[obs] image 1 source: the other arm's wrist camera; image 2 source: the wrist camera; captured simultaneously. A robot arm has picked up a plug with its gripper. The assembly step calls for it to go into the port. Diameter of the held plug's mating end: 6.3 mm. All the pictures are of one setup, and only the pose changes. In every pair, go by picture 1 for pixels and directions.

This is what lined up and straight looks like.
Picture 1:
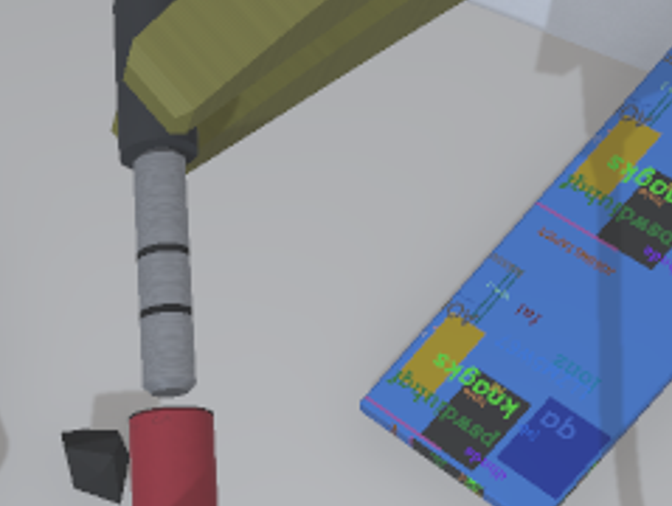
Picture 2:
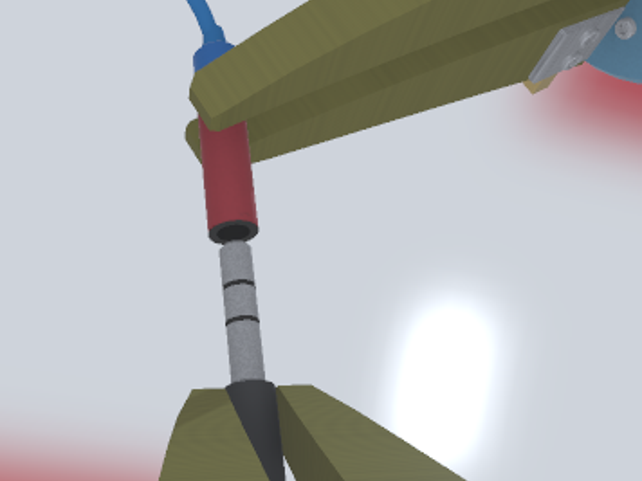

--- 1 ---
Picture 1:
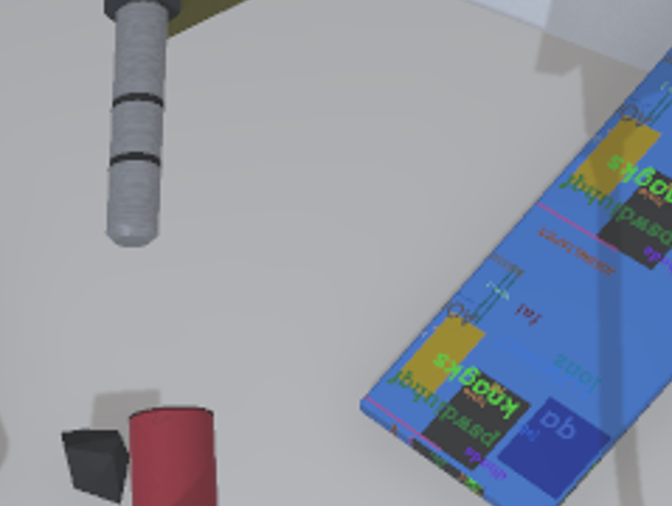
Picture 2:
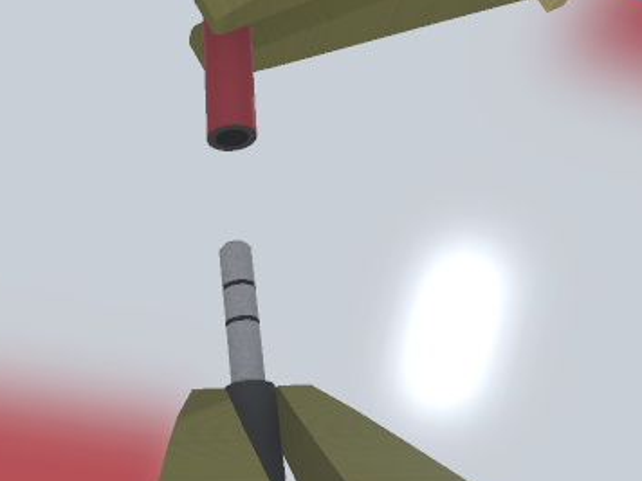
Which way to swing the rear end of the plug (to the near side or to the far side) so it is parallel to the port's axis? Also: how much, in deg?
Far side, 1°

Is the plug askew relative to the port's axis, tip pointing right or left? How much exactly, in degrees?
Left, 5°

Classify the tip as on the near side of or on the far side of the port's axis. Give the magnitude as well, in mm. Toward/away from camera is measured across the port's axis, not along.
Near side, 0.7 mm
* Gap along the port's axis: 21.9 mm

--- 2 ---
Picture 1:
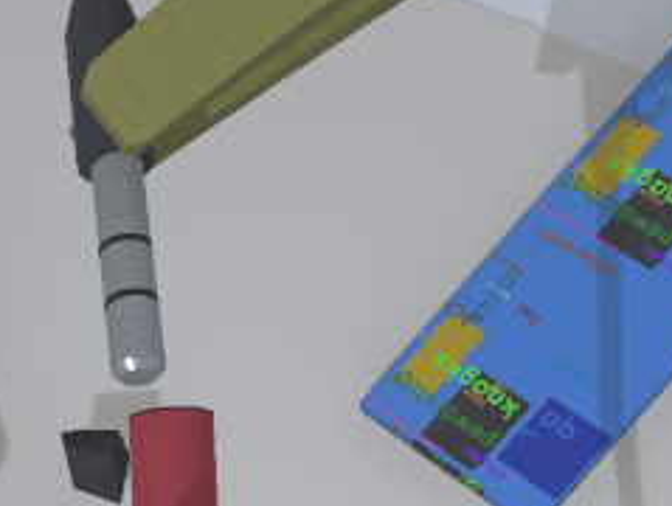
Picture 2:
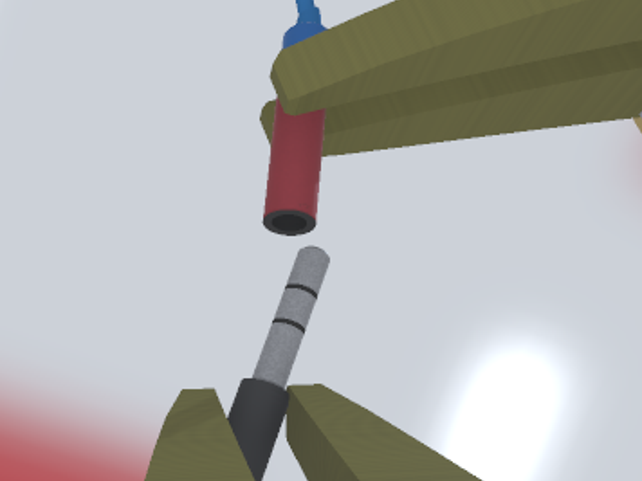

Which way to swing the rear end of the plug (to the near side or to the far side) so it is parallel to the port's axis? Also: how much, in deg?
Near side, 13°

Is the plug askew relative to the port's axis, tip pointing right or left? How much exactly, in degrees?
Right, 3°

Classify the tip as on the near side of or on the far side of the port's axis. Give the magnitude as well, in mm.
Near side, 6.8 mm
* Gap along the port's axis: 3.2 mm
